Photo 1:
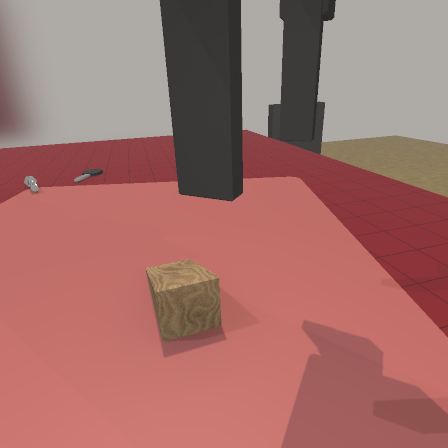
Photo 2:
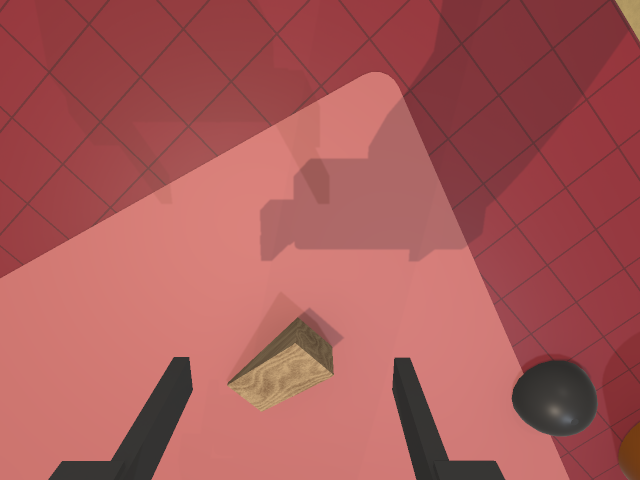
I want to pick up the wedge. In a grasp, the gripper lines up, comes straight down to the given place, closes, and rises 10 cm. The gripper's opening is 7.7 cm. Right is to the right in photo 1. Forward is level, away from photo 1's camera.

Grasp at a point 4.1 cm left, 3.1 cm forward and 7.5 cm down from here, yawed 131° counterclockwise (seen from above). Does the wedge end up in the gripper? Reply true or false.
true
